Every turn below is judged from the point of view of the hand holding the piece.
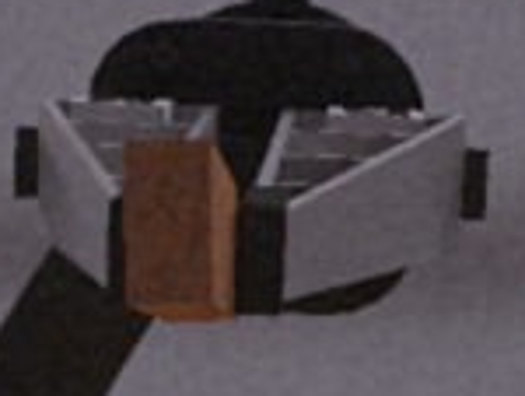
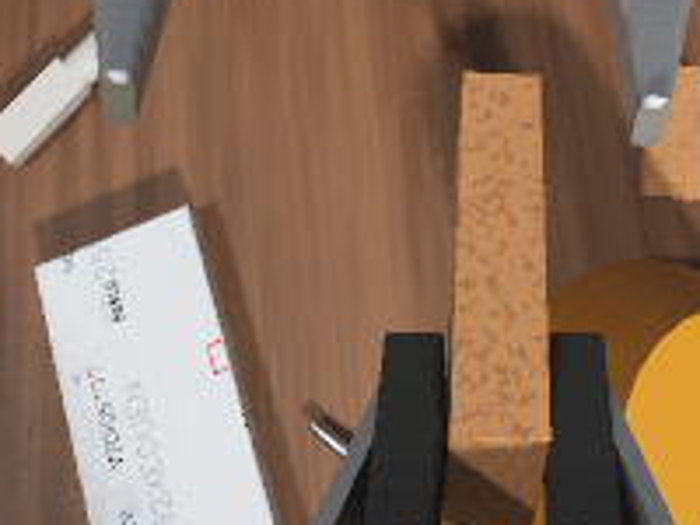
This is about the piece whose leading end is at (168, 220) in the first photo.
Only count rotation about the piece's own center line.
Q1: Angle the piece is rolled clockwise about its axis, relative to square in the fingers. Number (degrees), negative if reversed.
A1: +4
